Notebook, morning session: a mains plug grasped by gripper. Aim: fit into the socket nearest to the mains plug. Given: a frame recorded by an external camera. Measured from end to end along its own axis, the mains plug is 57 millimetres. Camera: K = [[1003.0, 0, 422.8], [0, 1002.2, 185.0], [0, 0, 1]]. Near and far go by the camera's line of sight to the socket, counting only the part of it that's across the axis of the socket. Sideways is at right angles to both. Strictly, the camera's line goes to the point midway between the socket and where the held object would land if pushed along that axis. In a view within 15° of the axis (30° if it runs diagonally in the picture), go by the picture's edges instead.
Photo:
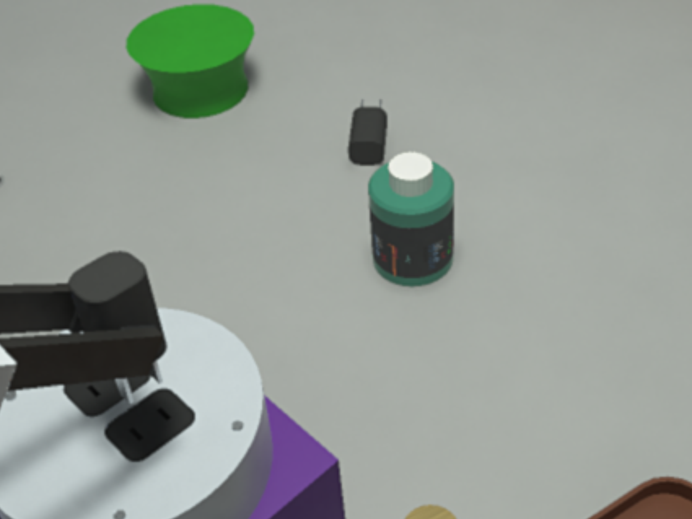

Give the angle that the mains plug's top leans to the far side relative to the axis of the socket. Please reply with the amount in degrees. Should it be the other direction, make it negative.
4
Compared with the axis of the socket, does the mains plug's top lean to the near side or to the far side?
Far side
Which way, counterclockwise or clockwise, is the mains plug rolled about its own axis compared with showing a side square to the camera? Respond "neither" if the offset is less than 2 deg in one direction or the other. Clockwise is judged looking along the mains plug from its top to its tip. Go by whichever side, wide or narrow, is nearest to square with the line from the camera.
Counterclockwise
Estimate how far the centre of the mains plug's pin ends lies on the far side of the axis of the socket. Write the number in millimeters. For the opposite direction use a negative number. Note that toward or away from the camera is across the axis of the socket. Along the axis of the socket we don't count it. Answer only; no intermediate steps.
0
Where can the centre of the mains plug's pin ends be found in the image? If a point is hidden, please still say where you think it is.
(142, 389)
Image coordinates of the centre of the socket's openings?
(150, 423)
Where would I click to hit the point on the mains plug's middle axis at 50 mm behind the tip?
(111, 289)
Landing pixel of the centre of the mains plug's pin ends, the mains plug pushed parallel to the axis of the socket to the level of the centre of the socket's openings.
(152, 422)
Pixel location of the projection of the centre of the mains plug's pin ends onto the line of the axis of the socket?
(139, 390)
